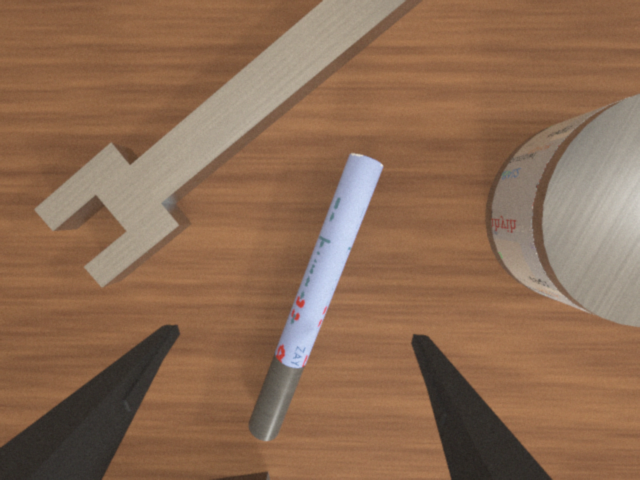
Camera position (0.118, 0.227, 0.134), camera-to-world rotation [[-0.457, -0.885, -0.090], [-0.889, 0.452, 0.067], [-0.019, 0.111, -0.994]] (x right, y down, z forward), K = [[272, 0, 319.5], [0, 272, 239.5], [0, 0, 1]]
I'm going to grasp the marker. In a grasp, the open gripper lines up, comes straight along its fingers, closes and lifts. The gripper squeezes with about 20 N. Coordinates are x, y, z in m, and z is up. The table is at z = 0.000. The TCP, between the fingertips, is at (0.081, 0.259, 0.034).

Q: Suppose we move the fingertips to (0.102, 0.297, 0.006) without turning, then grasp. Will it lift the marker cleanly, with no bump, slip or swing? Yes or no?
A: No
